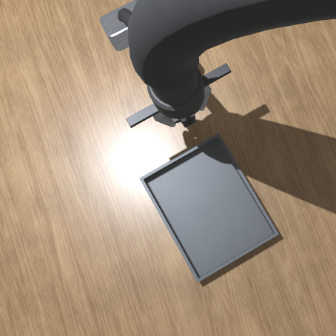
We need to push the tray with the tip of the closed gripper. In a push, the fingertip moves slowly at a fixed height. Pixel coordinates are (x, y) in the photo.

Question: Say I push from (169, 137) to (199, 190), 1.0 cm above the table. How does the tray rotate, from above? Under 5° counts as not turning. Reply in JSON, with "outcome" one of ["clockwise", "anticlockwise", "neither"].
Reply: {"outcome": "neither"}
